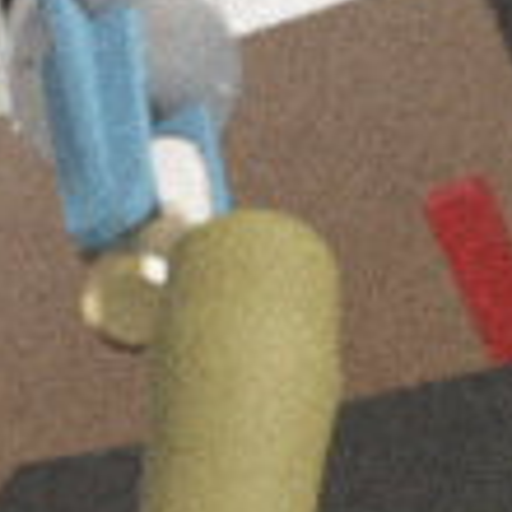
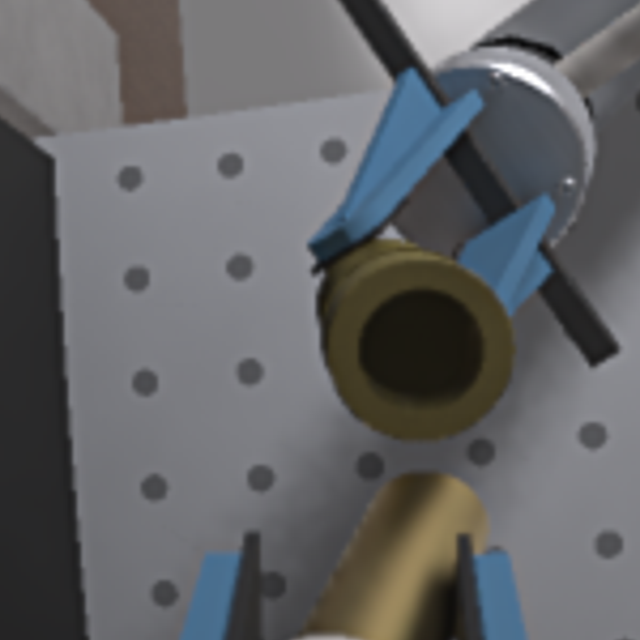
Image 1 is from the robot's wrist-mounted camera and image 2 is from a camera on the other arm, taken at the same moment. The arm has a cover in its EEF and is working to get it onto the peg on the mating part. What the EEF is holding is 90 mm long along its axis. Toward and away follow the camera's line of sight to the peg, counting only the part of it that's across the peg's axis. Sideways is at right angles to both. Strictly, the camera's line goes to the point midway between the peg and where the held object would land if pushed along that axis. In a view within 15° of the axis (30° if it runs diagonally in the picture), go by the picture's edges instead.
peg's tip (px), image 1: (134, 307)
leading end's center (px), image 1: (250, 282)
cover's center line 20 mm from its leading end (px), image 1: (242, 364)
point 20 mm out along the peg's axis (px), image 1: (125, 341)
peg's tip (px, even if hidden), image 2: (431, 518)
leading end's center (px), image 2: (421, 350)
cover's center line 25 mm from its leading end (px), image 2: (408, 334)
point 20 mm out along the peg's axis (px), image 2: (458, 457)
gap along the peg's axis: 13.0 mm
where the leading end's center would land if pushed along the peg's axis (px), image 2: (401, 384)
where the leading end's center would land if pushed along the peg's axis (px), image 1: (249, 263)

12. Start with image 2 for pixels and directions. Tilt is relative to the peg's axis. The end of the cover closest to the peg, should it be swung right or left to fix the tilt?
It should be swung left.

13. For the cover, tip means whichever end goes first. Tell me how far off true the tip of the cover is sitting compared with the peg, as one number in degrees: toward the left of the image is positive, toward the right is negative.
-8.0°

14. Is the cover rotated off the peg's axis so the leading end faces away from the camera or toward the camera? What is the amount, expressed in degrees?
19.5° toward

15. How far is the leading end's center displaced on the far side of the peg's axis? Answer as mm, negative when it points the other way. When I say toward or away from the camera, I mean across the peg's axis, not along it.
-15.4

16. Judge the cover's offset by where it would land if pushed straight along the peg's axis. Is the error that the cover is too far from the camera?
No

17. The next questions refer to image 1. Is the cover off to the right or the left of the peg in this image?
The right

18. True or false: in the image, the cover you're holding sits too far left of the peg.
False
